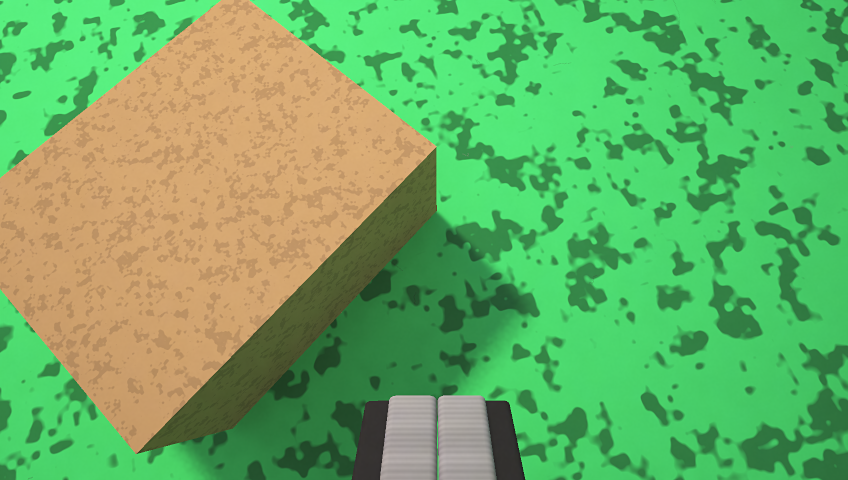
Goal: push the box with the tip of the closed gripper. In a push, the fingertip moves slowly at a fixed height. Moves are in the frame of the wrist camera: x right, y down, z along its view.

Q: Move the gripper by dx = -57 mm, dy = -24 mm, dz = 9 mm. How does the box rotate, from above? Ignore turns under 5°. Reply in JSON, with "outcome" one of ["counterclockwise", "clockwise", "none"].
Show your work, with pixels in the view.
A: The push goes from (437, 417) to (202, 305).
In the view, it goes mostly left.
The center of mass is at (233, 215). Projected to the push's height, it's at (212, 199).
The push's line passes below the center of mass.
Pushing left, below the center of mass, turns it clockwise.
Answer: {"outcome": "clockwise"}
